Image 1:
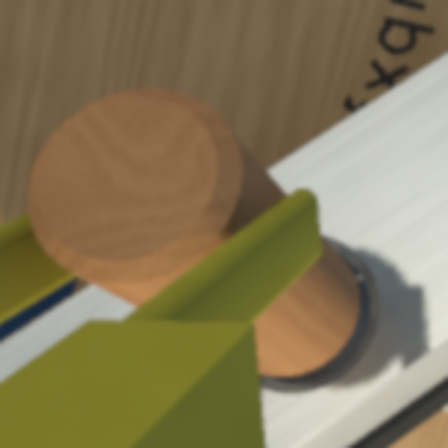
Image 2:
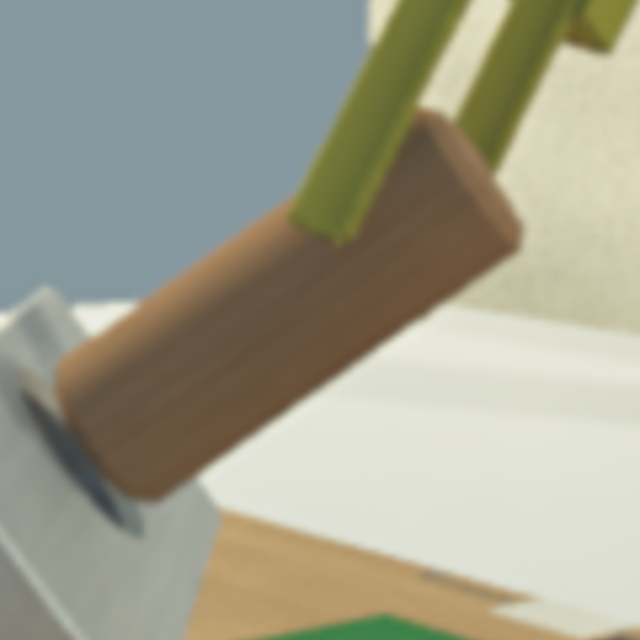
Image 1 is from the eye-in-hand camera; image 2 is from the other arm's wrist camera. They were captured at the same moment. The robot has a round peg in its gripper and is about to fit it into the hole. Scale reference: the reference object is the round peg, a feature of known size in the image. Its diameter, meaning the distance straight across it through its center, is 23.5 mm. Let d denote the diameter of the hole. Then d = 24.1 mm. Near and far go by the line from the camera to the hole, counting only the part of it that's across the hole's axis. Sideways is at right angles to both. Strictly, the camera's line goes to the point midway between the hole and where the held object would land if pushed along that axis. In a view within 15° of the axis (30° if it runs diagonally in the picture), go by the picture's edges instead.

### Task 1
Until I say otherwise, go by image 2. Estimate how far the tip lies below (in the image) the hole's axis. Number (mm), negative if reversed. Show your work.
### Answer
Tip at [98, 438], hole at [81, 452]
Gap along the axis ≈ 2.9 mm
Pushed straight in, it lands at [80, 452]
Its miss has a component of 0.4 px up in the image
Scale that way ≈ 7.48 px/mm
Offset = 0.4 / 7.48 = 0.1 mm
Final answer: -0.1

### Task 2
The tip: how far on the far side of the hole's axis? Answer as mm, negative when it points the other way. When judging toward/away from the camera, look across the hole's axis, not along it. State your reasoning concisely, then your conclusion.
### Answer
Image 2: tip at [98, 438], hole at [81, 452]
Image 1: tip at [292, 309], hole at [298, 311]
Let g be the gap along the axis, d the offset away from image 2's camera, and s the offset downward in image 2
s ≈ -0.1 mm
In image 2 it looks 2.9 mm out along the axis: 0.98 g + 0.21 d = 2.9
In image 1 it looks 0.1 mm across the axis (down is positive): 0.85 d - 0.53 s = 0.1
Solving: g = 2.9 mm, d = 0.1 mm
Final answer: +0.1

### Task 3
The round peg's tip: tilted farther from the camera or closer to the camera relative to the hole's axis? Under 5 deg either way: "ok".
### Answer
ok

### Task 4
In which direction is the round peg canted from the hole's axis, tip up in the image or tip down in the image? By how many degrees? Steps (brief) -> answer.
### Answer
Tip at [98, 438]
50 mm back along its center line: [403, 225]
If it were straight, that would be at [397, 213]
The difference has a component of 13.3 px down in the image
At about 7.48 px/mm, that's 13.3 / 7.48 = 1.8 mm
Its tail end leans asin(1.8 / 50) = 2° that way, so its tip points up in the image
Final answer: 2 deg up

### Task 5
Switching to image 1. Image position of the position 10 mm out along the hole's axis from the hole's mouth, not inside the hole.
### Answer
[278, 301]

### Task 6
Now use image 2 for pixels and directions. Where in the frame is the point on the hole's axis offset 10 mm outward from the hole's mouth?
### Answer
[141, 407]

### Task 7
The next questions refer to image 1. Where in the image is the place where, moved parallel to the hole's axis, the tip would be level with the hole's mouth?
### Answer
[297, 312]
